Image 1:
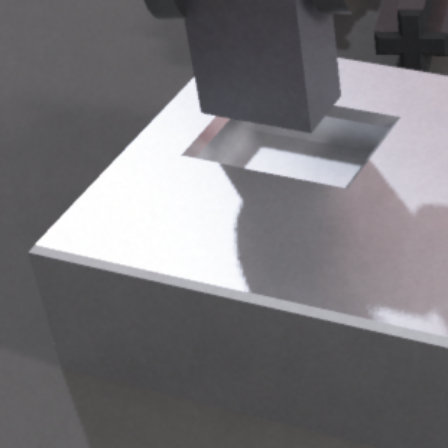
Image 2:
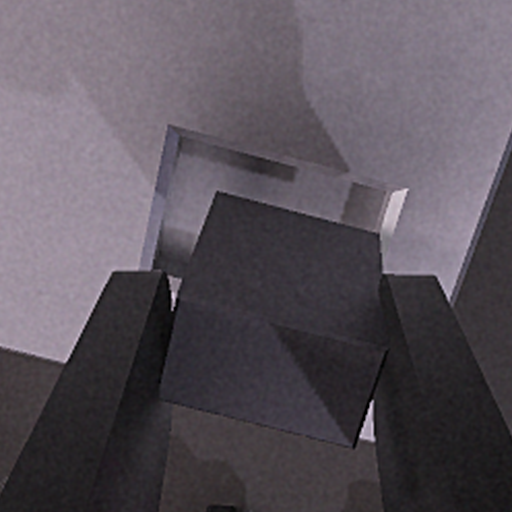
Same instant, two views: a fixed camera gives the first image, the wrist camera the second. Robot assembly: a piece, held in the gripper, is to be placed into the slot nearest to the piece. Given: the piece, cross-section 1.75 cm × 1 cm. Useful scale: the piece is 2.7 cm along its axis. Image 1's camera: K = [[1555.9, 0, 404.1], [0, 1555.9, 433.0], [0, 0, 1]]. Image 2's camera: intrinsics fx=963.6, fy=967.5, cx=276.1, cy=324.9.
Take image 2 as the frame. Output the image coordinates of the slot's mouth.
(267, 237)
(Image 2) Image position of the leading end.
(286, 254)
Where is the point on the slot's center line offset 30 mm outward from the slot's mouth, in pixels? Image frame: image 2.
(239, 365)
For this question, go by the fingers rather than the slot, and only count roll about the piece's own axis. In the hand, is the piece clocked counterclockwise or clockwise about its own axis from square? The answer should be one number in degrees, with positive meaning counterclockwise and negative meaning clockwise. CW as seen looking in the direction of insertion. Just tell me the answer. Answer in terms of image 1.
-13.5
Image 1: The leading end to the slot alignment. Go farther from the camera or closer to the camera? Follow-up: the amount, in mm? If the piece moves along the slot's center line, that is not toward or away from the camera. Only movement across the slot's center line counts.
closer, 0.8 mm
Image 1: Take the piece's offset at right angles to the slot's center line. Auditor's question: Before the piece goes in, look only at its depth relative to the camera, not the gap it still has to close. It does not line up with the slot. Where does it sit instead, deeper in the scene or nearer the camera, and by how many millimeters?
Deeper in the scene, 0.8 mm
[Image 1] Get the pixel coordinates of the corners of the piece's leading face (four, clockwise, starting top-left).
(233, 79), (341, 98), (311, 135), (201, 114)
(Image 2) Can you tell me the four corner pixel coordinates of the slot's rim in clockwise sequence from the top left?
(177, 138), (392, 196), (350, 328), (148, 275)
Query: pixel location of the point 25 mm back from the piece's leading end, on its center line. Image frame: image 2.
(270, 365)
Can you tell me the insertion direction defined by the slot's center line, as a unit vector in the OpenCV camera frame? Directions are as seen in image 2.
[0.07, -0.44, 0.90]
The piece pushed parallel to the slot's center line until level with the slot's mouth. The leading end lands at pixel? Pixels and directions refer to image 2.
(289, 238)
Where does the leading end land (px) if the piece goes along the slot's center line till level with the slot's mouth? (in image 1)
(275, 135)
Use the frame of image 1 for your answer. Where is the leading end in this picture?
(271, 106)
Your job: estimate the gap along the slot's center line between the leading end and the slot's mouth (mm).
4.8 mm
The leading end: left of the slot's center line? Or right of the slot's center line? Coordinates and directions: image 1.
left
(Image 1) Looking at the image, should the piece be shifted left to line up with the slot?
No
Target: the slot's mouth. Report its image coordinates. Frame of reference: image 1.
(291, 136)
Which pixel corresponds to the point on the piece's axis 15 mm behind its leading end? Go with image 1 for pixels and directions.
(258, 11)
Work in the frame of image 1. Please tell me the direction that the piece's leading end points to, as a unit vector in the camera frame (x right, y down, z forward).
[0.06, 0.72, 0.69]
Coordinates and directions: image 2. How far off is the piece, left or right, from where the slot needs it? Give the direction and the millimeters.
2.4 mm right
